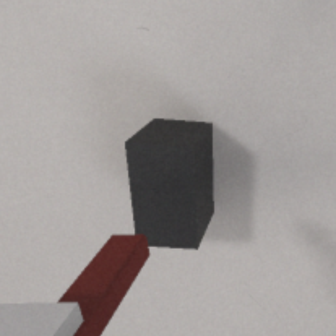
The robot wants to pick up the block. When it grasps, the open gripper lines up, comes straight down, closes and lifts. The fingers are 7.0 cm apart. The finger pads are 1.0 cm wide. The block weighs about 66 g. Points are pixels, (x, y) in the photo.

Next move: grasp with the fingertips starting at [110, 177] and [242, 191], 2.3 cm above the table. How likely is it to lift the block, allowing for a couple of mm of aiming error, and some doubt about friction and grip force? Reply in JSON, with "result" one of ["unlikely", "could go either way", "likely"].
{"result": "likely"}
